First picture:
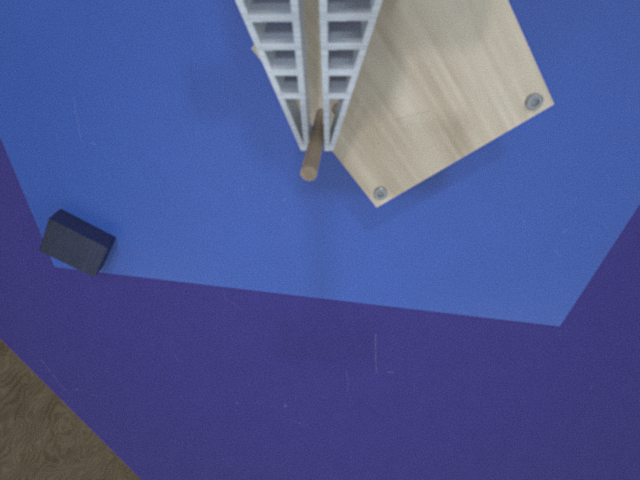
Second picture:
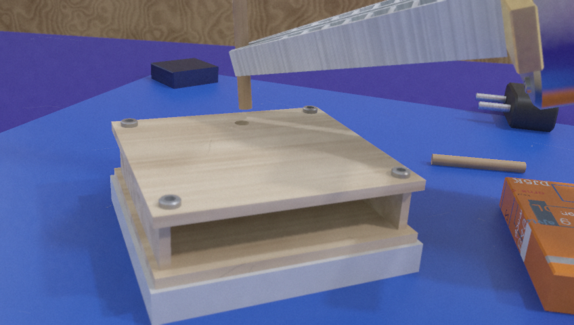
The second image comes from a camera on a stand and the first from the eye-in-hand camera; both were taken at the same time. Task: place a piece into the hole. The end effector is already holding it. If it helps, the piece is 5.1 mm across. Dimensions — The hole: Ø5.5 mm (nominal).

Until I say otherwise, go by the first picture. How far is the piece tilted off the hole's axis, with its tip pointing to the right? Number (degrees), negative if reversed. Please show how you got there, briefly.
Tip at (322, 114)
30 mm back along its center line: (313, 153)
If it were straight, that would be at (315, 145)
The difference has a component of 0.7 px to the left
At about 3.12 px/mm, that's 0.7 / 3.12 = 0.2 mm
Its rear end leans asin(0.2 / 30) = 0° that way
So: 0
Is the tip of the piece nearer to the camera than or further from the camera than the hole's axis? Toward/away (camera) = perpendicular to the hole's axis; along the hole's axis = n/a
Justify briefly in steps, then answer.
The first picture: tip at (322, 114), hole at (339, 109)
The second picture: tip at (245, 108), hole at (241, 122)
Let g be the gap along the axis, d the offset away from the first picture's camera, and s the offset to the right in the first picture
s ≈ -5.8 mm
In the first picture it looks 2.6 mm out along the axis: 0.31 g + 0.95 d + 0.06 s = 2.6
In the second picture it looks 5.6 mm out along the axis: 0.95 g + 0.15 d - 0.28 s = 5.6
Solving: g = 3.9 mm, d = 1.8 mm
So: further
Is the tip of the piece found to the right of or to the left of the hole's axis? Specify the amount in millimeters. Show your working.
Tip at (322, 114), hole at (339, 109)
Gap along the axis ≈ 3.9 mm
Pushed straight in, it lands at (323, 110)
Its miss has a component of 15.1 px to the left
Scale that way ≈ 2.59 px/mm
Offset = 15.1 / 2.59 = 5.8 mm
So: 5.8 mm left
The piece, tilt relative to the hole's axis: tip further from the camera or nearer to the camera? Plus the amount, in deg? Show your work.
If it were straight, the piece would be seen about 19° from end-on
It's seen about 25° from end-on
Its rear end leans 25 - 19 = 6° further from the camera, so its tip points nearer to the camera
So: 6° nearer
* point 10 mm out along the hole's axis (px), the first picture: (337, 118)
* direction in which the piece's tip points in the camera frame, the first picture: [0.11, -0.66, 0.74]
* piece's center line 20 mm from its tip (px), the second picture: (242, 54)
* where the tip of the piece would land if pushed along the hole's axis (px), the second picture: (245, 118)
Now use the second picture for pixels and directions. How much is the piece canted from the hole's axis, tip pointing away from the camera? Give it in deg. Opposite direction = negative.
-3
